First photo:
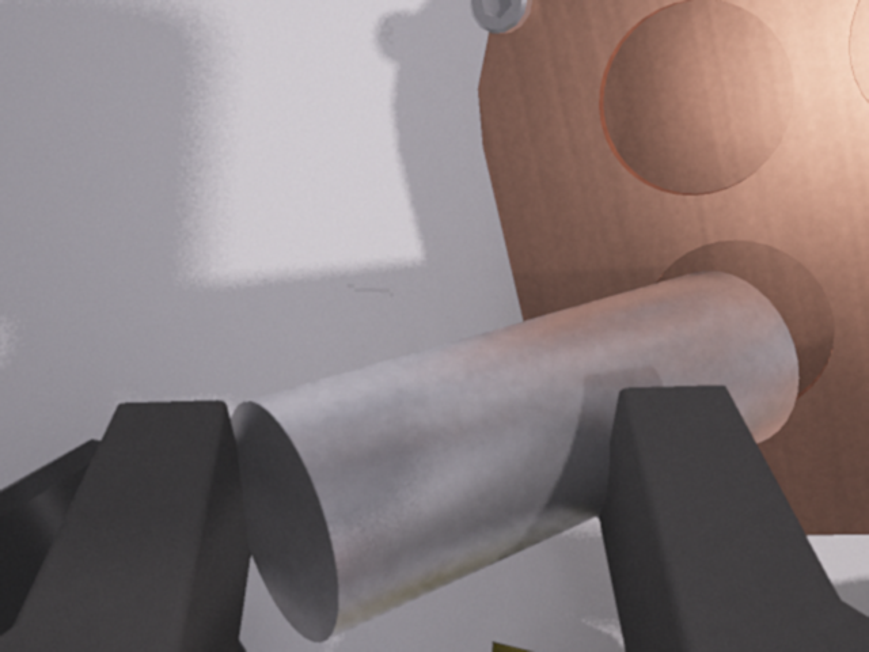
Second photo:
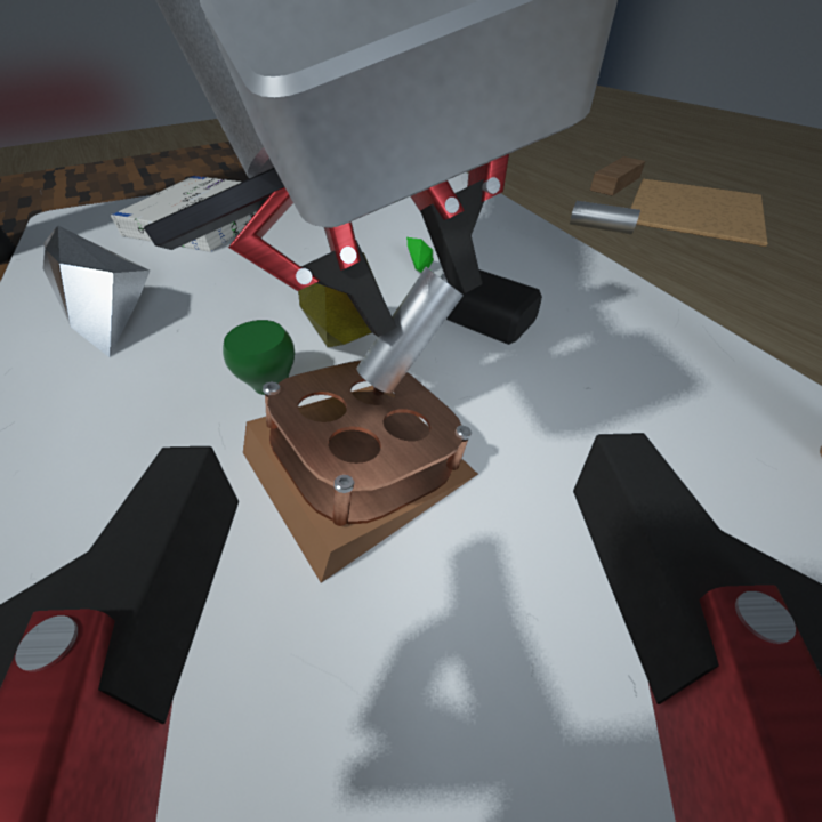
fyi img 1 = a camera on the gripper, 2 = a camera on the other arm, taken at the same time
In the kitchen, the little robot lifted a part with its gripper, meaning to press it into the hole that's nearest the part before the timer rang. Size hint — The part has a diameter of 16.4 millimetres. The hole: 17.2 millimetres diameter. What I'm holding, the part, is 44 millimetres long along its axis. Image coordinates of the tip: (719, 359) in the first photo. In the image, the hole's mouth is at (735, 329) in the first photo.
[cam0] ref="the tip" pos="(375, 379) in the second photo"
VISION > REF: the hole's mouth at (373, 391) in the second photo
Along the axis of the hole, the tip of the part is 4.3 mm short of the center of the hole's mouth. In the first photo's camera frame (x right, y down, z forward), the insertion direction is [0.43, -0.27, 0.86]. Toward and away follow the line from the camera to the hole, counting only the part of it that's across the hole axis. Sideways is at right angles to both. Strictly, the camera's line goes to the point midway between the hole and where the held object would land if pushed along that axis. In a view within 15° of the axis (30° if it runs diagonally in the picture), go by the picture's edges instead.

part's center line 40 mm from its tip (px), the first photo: (332, 501)
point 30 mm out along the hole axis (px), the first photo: (668, 453)
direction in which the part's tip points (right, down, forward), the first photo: [0.82, -0.23, 0.52]
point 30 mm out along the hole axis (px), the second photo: (383, 320)
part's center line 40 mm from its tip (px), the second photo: (437, 290)
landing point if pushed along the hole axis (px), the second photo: (373, 388)
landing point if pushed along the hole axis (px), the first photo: (726, 345)
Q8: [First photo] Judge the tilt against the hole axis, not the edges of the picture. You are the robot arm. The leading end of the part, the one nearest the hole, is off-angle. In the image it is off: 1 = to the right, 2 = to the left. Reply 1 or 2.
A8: 1
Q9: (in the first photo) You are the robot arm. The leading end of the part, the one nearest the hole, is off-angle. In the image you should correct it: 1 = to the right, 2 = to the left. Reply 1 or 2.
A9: 2
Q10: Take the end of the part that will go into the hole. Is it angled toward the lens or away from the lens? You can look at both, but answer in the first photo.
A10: Toward the lens
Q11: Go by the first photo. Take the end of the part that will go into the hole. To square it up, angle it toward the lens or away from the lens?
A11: Away from the lens
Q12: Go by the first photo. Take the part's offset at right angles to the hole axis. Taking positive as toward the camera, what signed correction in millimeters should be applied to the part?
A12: +1.8 mm
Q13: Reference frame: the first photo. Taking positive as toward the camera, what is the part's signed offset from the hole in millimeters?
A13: -1.8 mm
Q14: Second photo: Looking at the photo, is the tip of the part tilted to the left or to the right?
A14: To the left.
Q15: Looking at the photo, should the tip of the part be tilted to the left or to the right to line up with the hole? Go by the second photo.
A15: To the right.
